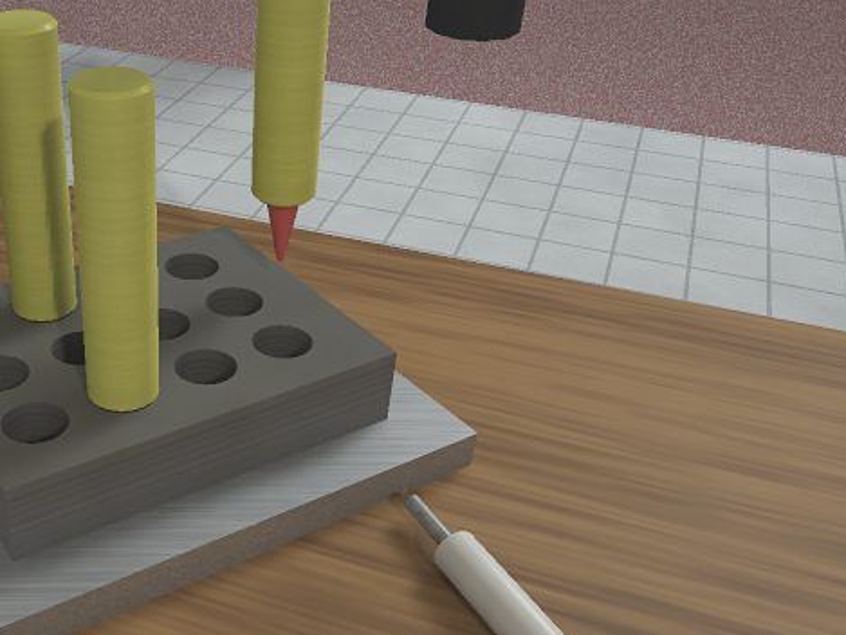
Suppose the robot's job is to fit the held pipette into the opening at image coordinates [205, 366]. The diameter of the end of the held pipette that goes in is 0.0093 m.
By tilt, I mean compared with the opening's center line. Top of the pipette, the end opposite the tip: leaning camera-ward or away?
Camera-ward
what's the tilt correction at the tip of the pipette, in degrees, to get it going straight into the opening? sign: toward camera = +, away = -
+2°
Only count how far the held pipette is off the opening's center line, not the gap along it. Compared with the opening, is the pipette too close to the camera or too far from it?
Too far
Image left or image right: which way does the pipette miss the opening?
Image right
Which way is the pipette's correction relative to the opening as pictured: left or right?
Left
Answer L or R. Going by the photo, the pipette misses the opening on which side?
R
